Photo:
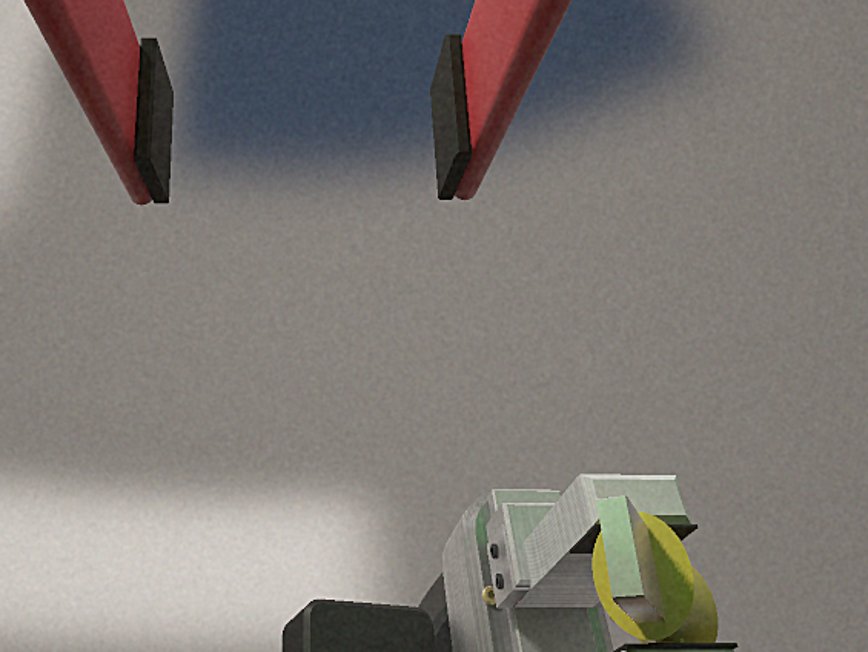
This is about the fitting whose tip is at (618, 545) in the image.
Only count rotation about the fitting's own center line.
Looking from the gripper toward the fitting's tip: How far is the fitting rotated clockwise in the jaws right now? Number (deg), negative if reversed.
-5

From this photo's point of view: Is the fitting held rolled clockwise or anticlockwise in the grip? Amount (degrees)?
clockwise, 5 degrees
